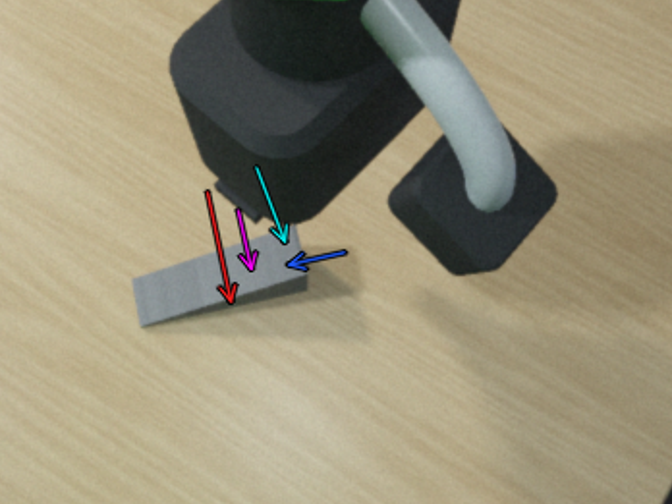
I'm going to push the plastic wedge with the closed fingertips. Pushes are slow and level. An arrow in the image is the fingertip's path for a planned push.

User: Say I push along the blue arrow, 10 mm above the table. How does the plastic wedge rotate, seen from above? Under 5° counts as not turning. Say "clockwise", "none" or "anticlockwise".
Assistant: none

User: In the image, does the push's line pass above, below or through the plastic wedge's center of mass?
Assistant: Through it

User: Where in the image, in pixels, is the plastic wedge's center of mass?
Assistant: [240, 275]

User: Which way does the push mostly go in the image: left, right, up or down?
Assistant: left

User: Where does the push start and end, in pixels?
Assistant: From [344, 252] to [289, 264]
